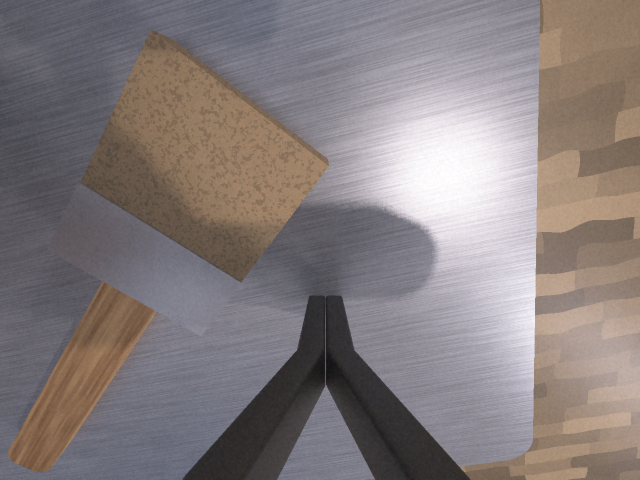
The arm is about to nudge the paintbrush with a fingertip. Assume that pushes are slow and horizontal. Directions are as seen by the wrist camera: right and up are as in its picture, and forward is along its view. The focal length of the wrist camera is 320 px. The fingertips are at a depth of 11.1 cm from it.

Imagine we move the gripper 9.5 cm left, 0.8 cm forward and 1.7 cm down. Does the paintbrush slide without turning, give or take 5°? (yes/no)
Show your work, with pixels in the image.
The push goes from (325, 313) to (70, 353).
In the image, it goes mostly left.
The center of mass is at (141, 281).
The push's line passes below the center of mass.
Pushing left, below the center of mass, turns it clockwise.
Answer: no

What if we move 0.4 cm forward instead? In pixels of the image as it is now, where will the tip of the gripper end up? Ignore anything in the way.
(325, 310)

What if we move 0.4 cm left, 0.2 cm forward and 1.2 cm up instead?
(313, 277)

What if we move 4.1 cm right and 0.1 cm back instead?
(445, 314)
